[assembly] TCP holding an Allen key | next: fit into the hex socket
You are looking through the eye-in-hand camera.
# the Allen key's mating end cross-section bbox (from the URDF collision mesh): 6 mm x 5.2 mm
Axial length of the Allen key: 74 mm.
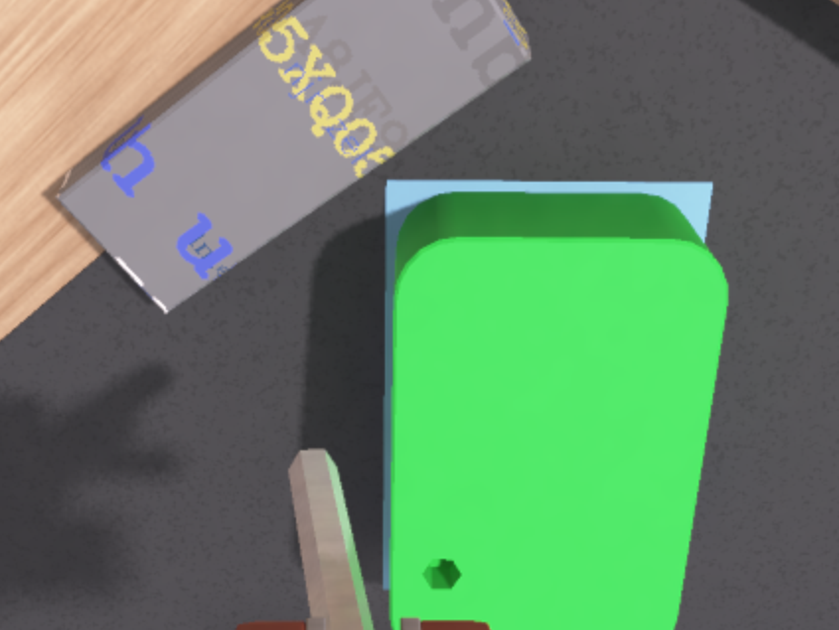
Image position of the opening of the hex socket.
(441, 574)
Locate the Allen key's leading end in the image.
(312, 467)
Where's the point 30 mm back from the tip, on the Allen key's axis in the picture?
(336, 592)
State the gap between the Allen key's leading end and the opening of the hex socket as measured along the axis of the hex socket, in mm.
30.8 mm
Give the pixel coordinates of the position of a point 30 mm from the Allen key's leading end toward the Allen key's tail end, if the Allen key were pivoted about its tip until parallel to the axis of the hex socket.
(292, 590)
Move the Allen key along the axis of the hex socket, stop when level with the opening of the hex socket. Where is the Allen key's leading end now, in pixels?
(326, 377)
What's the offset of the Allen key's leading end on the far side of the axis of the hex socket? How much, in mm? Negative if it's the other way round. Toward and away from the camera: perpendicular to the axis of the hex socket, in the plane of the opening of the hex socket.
-31.9
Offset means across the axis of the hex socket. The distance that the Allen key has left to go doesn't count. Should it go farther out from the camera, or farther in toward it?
Farther out from the camera, 31.9 mm.
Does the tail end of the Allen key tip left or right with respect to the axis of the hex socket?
Right
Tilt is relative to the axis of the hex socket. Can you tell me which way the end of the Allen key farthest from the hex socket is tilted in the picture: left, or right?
Right
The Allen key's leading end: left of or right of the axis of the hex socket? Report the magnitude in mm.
Left, 18.6 mm
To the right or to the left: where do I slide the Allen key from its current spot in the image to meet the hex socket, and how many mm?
To the right, 18.6 mm
